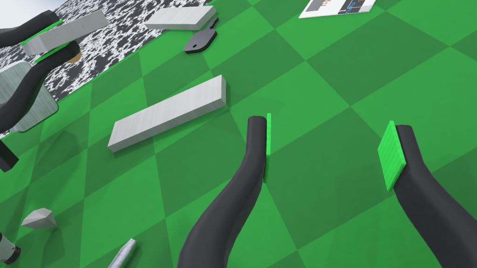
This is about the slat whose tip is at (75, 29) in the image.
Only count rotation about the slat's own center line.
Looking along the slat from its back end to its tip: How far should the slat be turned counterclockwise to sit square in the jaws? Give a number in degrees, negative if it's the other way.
-8
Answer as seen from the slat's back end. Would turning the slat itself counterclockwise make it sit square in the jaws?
no
